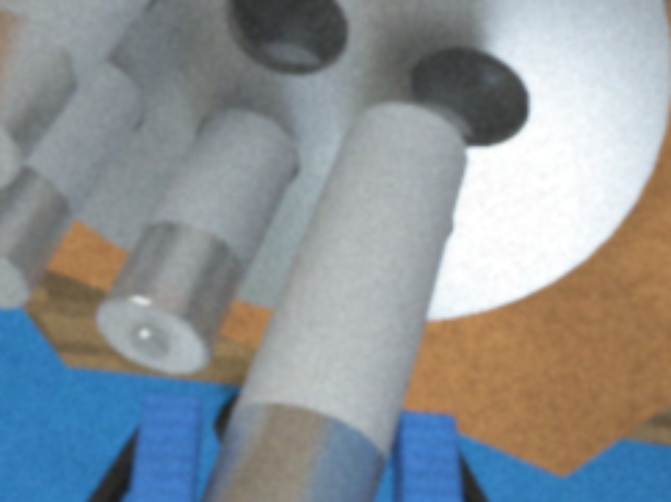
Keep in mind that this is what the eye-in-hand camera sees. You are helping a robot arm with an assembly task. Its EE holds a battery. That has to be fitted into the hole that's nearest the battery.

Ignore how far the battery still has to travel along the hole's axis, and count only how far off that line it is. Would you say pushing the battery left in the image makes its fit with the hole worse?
Yes
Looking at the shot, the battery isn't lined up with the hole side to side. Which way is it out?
Left
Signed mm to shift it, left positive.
-6 mm
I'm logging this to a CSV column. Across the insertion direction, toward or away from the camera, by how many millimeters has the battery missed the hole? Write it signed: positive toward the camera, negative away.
-4
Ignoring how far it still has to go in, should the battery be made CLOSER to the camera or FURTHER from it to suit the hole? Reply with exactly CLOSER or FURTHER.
CLOSER
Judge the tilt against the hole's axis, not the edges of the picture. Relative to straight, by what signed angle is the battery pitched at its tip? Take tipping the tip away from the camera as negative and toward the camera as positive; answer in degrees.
+2°
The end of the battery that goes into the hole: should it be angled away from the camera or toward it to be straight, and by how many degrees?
Away from the camera, 2°
